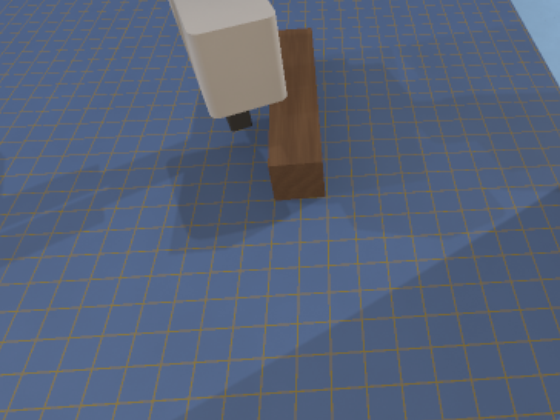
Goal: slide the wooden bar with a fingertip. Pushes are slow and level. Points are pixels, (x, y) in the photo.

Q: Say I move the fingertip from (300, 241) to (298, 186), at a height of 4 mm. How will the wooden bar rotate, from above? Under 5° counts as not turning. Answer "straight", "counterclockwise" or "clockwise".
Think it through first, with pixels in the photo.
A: In the photo, it goes mostly up.
The center of mass is at (295, 104). Projected to the push's height, it's at (296, 116).
The push's line passes through the center of mass.
Pushing up, through the center of mass, slides it with almost no turn.
Answer: straight
